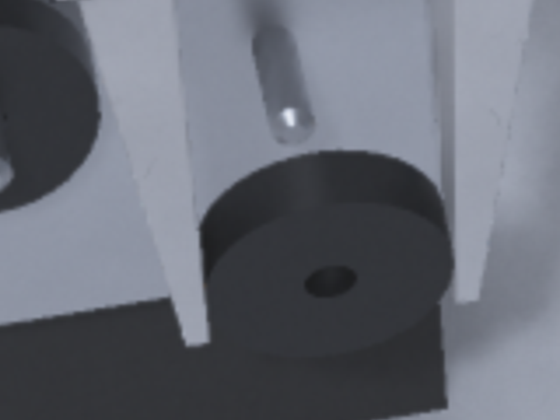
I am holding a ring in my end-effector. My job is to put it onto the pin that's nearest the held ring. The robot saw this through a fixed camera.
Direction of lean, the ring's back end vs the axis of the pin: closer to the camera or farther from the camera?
Farther

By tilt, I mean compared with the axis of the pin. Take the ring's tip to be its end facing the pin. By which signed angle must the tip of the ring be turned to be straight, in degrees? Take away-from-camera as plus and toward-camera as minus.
+13.3°

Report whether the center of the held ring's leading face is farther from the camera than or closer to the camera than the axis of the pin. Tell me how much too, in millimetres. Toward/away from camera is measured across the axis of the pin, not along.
4.4 mm closer

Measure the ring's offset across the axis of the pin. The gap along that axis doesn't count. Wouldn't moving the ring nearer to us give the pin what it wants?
No
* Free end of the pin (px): (294, 134)
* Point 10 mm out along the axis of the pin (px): (303, 171)
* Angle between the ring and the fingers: 90.0°
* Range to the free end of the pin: 66.6 cm
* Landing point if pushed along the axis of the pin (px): (292, 112)
